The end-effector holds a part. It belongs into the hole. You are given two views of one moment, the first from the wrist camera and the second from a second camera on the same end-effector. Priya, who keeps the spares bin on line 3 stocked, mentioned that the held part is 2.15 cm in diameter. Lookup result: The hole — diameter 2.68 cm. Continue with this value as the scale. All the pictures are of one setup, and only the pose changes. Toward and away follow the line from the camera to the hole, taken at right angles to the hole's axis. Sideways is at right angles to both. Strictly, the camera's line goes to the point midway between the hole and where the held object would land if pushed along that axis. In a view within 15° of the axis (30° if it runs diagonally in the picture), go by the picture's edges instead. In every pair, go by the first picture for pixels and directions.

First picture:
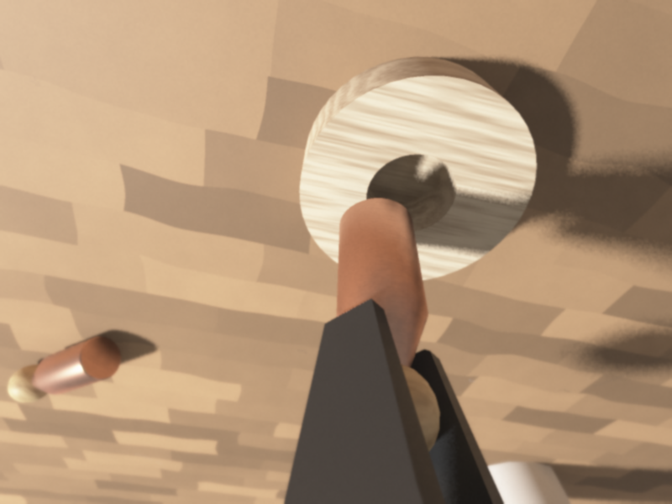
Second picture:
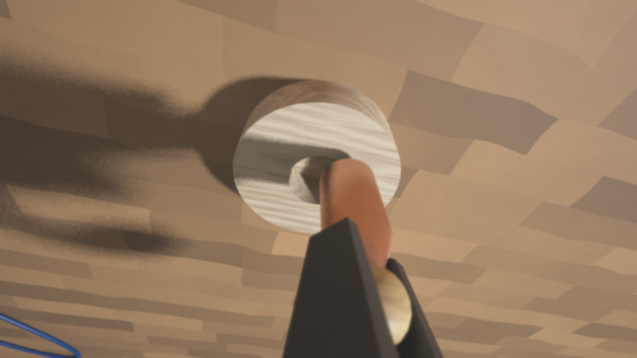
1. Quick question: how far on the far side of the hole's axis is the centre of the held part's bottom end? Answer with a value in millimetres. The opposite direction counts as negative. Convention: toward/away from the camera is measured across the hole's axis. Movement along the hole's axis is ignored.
3
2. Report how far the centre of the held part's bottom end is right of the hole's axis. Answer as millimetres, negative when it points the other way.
-12

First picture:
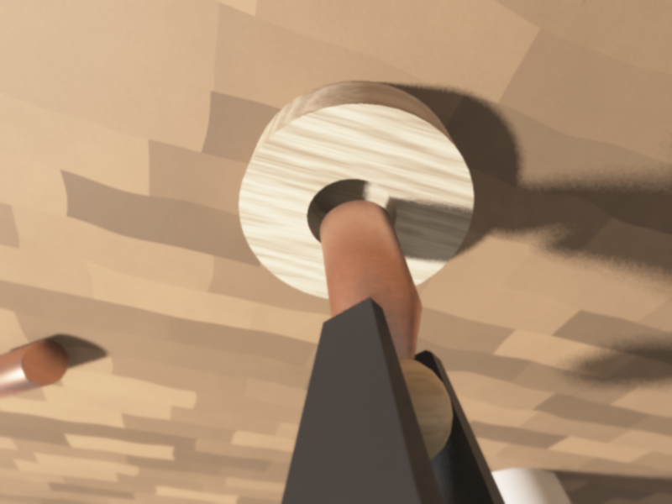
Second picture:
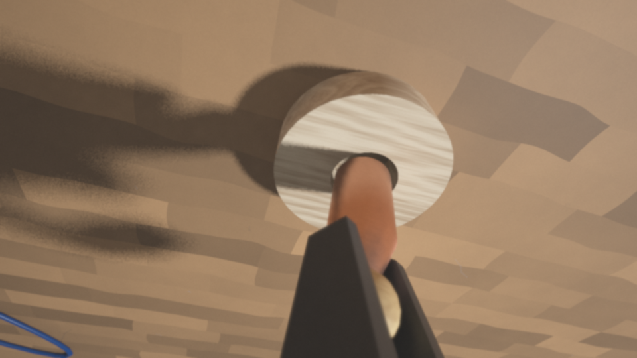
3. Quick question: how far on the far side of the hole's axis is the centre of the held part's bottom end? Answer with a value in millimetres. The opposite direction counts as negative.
2
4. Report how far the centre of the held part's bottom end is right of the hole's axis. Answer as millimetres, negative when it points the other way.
1

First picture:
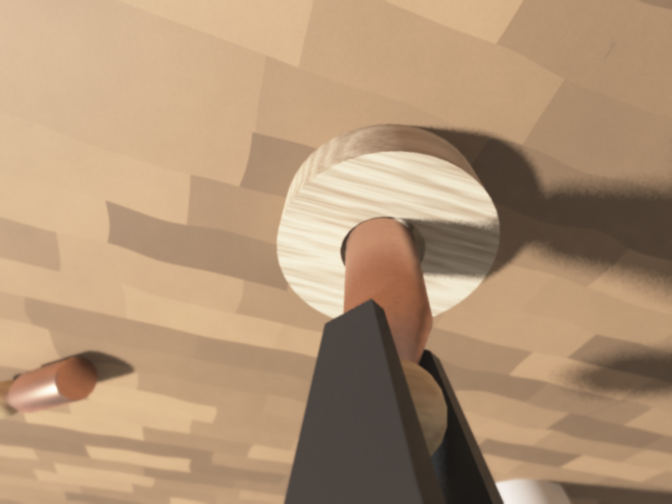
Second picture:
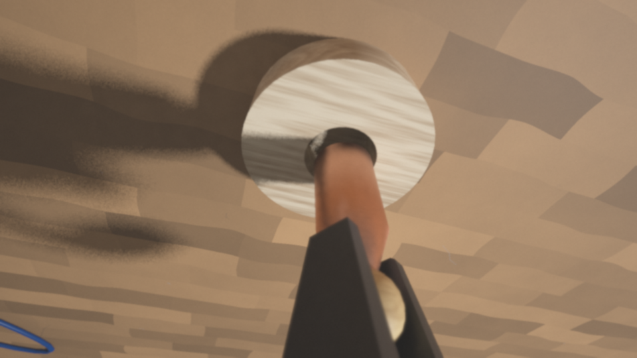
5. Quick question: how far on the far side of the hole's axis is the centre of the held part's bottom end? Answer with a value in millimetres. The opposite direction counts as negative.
-3
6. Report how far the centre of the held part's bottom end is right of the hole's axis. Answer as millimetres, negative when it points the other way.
0

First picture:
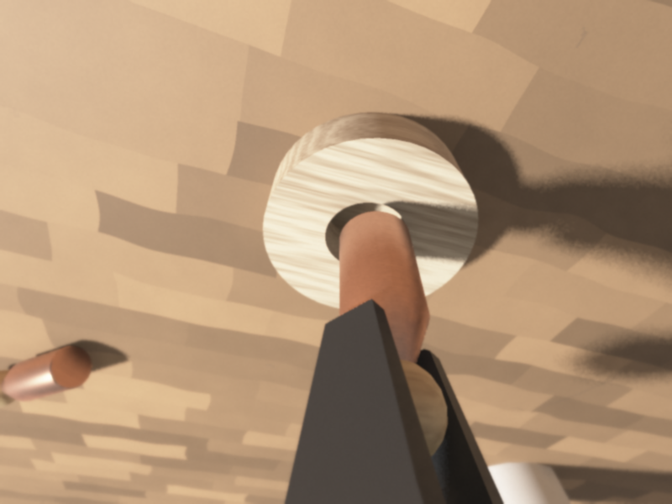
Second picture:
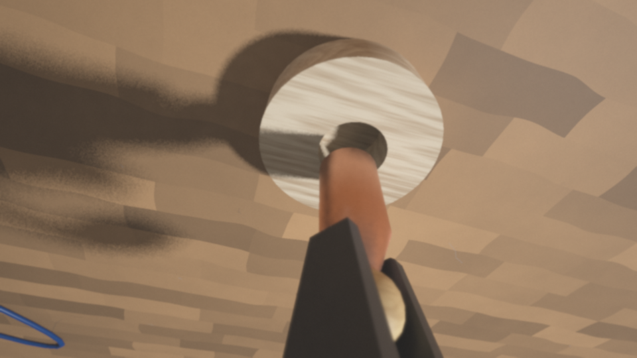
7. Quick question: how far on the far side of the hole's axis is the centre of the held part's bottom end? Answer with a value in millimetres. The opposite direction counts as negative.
-4
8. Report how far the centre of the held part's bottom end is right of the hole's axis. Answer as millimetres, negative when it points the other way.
3

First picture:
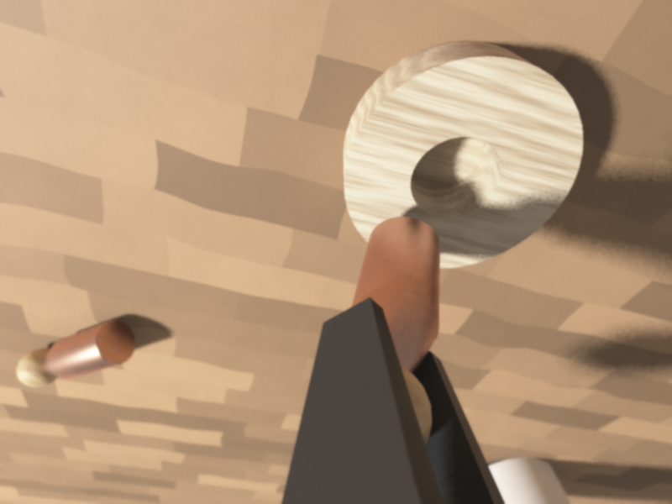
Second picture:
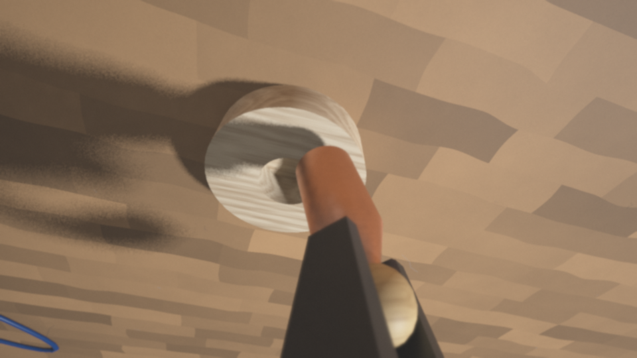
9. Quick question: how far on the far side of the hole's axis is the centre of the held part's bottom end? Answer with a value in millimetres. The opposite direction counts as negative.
9
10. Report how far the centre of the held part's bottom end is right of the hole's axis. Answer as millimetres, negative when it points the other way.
-20

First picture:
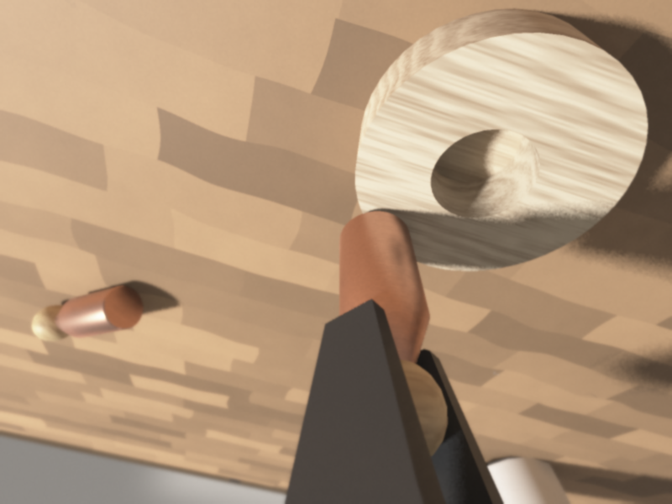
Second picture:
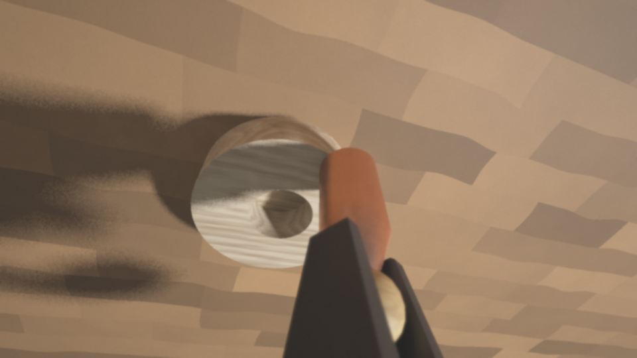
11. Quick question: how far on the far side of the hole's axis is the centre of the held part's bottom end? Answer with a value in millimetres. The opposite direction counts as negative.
16
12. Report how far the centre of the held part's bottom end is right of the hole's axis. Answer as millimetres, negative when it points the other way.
-31
